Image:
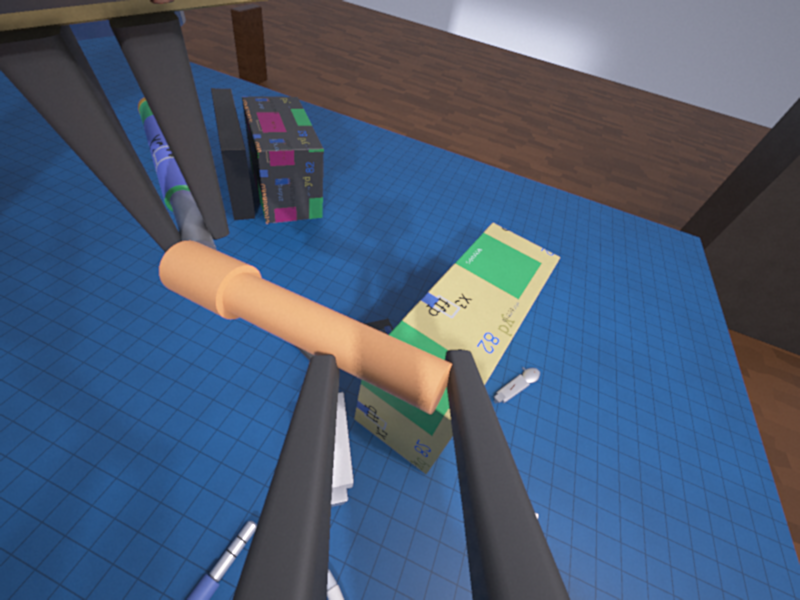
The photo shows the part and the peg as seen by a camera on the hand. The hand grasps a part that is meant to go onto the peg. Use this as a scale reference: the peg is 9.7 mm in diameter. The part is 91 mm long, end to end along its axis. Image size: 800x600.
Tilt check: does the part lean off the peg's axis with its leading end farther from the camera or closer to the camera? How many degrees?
6° farther

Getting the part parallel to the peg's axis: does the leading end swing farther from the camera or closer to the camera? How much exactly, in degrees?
6° closer

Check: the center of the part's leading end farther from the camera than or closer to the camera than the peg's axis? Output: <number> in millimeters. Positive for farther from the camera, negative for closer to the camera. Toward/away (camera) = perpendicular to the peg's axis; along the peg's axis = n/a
-2.9

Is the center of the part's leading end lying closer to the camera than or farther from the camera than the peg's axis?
closer

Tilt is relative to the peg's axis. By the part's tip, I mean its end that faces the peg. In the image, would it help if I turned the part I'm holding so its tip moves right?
Yes

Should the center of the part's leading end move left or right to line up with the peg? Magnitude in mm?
6.0 mm right

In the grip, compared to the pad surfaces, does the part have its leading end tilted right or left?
left

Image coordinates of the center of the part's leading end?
(184, 266)

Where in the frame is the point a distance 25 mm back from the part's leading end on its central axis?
(241, 293)

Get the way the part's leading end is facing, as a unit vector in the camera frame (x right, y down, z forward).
[-0.87, -0.35, 0.35]

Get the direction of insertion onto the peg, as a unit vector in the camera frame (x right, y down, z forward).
[-0.50, -0.64, 0.59]

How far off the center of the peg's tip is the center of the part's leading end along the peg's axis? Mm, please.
9.6 mm

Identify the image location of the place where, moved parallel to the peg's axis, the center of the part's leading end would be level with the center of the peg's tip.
(180, 249)

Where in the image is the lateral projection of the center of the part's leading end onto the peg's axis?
(207, 268)

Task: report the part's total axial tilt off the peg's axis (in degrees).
31
